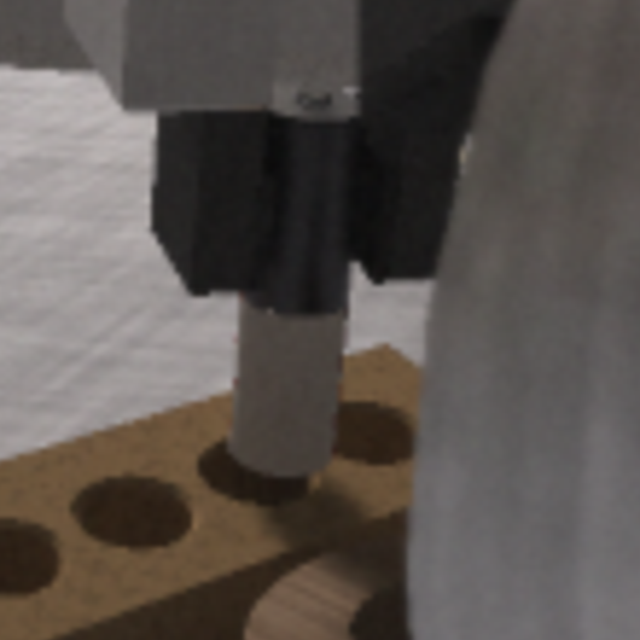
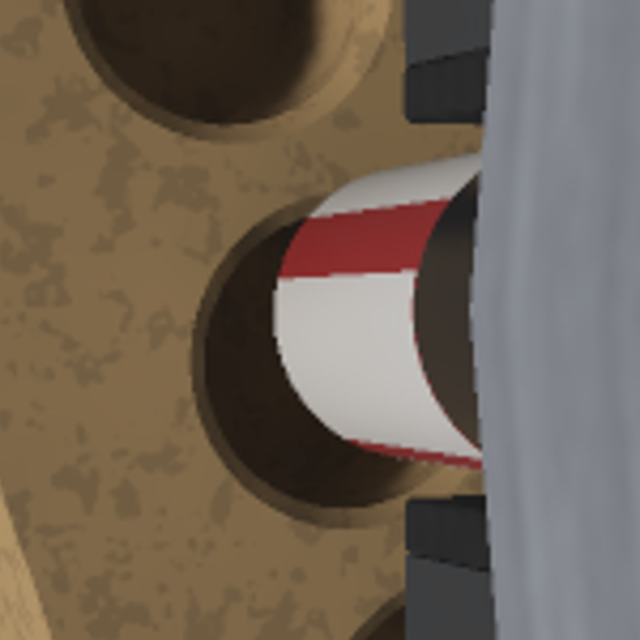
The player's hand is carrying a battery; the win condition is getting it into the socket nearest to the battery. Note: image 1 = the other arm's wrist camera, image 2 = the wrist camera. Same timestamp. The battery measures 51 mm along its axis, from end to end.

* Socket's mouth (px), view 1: x=258, y=470
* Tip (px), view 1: x=281, y=452
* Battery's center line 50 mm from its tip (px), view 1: x=311, y=101
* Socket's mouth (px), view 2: x=354, y=360
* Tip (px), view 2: x=414, y=312
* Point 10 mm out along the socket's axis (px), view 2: x=426, y=363
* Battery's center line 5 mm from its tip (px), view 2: x=444, y=312
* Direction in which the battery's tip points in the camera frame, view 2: [-0.36, 0.00, 0.93]
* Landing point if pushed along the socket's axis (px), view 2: x=388, y=312
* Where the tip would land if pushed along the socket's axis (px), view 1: x=279, y=475

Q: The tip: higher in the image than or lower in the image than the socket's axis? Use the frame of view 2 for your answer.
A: Higher

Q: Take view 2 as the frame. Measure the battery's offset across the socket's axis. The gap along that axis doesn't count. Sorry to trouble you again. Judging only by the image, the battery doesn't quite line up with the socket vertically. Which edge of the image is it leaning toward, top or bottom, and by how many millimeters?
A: Top, 2.4 mm

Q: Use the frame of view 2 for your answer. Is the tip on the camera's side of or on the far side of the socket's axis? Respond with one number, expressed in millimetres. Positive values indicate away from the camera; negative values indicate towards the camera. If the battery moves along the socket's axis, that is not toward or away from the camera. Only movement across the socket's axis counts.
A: 1.7

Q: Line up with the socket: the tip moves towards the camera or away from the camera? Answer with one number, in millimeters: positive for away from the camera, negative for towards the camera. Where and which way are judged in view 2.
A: -1.7

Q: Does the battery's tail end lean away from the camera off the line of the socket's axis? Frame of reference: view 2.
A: No

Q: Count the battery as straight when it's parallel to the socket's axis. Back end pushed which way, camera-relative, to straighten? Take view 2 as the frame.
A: Away from the camera.

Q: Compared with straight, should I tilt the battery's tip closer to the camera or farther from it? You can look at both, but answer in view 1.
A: Farther from the camera.
